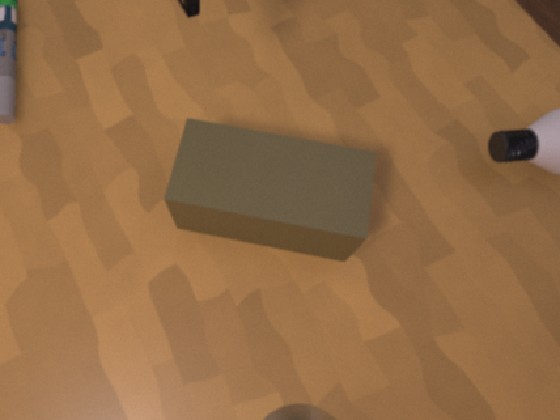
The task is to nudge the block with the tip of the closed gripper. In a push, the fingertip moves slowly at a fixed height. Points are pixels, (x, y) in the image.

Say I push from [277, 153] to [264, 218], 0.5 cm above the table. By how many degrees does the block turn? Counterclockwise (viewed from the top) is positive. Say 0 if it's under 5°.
0
